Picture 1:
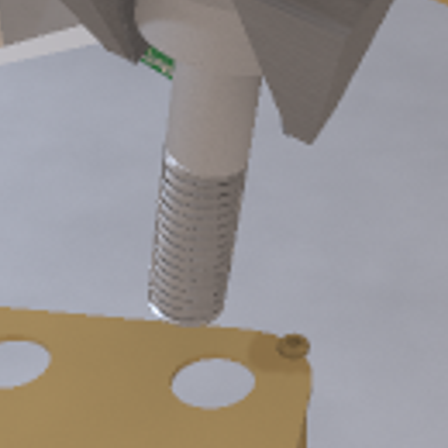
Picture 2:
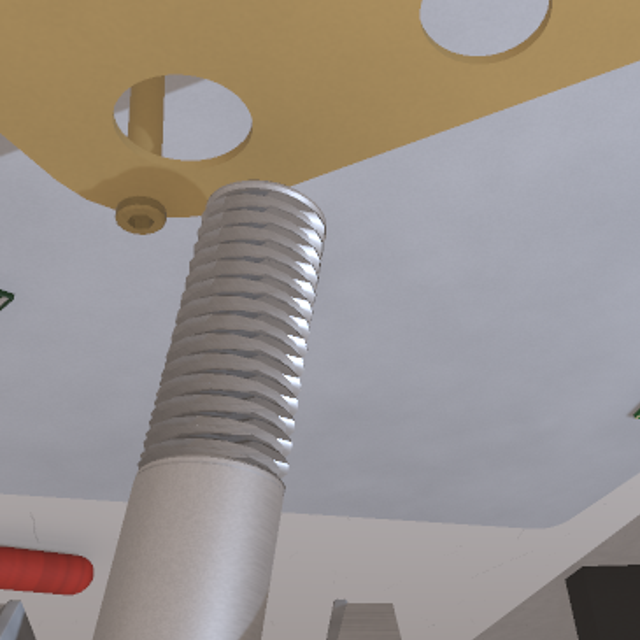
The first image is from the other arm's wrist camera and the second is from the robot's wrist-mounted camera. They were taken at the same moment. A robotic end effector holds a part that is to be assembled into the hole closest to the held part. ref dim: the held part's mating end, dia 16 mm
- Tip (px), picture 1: (185,302)
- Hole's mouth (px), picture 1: (212,379)
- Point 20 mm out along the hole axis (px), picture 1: (206,302)
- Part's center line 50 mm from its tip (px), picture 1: (214,96)
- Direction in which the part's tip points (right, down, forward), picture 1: [-0.20, 0.70, 0.69]
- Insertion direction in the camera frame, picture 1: [-0.01, 0.76, 0.64]
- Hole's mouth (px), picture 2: (184,124)
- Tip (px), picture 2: (267,215)
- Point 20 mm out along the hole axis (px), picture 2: (182,240)
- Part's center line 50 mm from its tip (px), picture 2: (187,599)
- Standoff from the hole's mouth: 13 mm
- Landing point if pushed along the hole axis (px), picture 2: (264,148)
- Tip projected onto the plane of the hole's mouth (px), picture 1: (190,350)

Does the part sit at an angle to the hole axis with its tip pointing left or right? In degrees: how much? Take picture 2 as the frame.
Right, 11°

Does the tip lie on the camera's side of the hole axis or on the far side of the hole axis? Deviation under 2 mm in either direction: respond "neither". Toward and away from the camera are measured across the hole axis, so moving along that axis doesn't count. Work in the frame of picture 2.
Far side

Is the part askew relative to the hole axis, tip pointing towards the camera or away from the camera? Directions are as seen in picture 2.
Towards

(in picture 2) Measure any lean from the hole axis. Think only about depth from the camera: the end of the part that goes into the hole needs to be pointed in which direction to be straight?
Away from the camera
